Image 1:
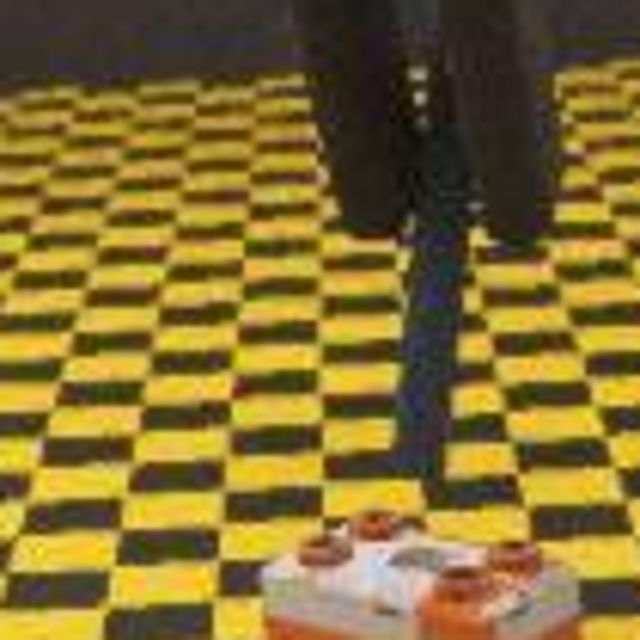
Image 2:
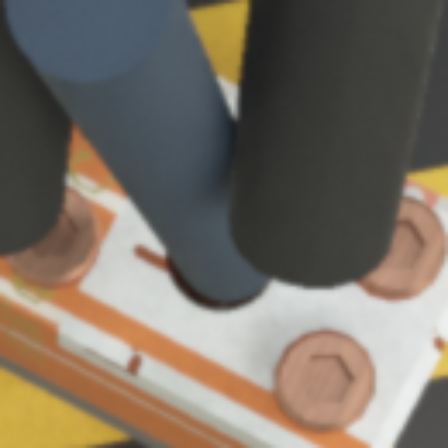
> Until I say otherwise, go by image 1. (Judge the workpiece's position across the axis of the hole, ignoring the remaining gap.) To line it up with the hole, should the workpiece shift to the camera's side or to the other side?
the camera's side

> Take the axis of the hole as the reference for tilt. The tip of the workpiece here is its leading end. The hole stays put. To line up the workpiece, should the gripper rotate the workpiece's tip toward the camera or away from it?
Rotate the tip 2° away from the camera.

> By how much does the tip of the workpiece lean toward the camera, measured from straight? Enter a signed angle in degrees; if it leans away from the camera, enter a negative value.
2°

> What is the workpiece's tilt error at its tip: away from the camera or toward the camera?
The tip is off by 2° toward the camera.

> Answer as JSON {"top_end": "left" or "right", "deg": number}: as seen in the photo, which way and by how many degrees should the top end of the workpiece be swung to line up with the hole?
{"top_end": "left", "deg": 8}

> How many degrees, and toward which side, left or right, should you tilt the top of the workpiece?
8 degrees, left
